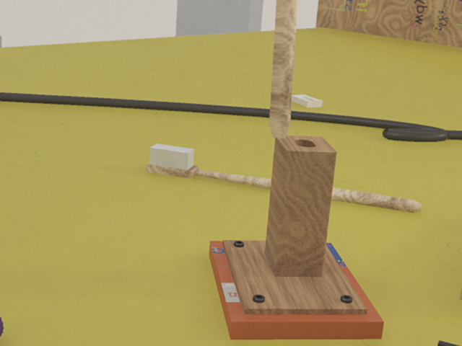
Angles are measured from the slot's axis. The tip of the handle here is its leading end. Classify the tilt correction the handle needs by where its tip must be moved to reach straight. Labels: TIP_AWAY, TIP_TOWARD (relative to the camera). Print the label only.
TIP_AWAY
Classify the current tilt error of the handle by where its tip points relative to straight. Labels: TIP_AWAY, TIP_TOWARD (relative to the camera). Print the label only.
TIP_TOWARD
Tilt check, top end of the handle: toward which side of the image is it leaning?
Left
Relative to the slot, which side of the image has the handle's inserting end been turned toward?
Right
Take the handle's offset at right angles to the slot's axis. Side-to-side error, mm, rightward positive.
-9.2 mm
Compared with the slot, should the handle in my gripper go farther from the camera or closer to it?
It should go farther from the camera.
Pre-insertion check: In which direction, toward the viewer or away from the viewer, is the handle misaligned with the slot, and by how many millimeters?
Toward the viewer, 4.1 mm
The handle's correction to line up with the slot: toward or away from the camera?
Away
